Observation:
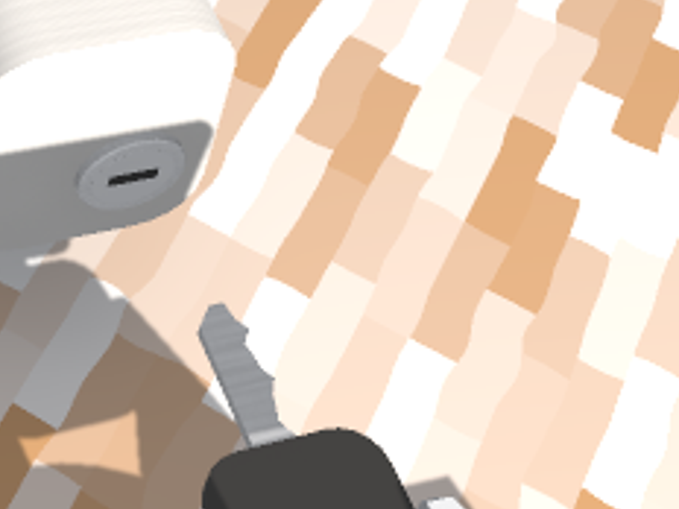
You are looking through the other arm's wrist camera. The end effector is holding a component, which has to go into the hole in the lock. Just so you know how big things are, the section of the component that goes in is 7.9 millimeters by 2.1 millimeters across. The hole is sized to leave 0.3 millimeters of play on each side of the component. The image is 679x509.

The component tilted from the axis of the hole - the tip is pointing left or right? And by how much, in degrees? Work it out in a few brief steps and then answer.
Tip at [214, 307]
30 mm back along its center line: [300, 494]
If it were straight, that would be at [297, 495]
The difference has a component of 3.9 px right
At about 7.25 px/mm, that's 3.9 / 7.25 = 0.5 mm
Its back end leans asin(0.5 / 30) = 1° that way, so its tip points left
Answer: left, 1°
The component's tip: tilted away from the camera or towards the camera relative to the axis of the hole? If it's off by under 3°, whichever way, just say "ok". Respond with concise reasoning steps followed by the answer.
Tip at [214, 307]
30 mm back along its center line: [300, 494]
If it were straight, that would be at [297, 495]
The difference has a component of 0.0 px away from the camera
At about 2.64 px/mm, that's 0.0 / 2.64 = 0.0 mm
Its back end leans asin(0.0 / 30) = 0° that way
Answer: ok
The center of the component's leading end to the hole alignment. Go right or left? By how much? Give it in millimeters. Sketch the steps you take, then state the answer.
Tip at [214, 307], hole at [133, 177]
Gap along the axis ≈ 25.2 mm
Pushed straight in, it lands at [155, 171]
Its miss has a component of 22.6 px right
Scale that way ≈ 6.25 px/mm
Offset = 22.6 / 6.25 = 3.6 mm
Answer: left, 3.6 mm
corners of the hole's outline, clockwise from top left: [109, 177], [159, 167], [156, 177], [107, 186]
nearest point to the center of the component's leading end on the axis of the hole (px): [191, 314]
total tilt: 1°
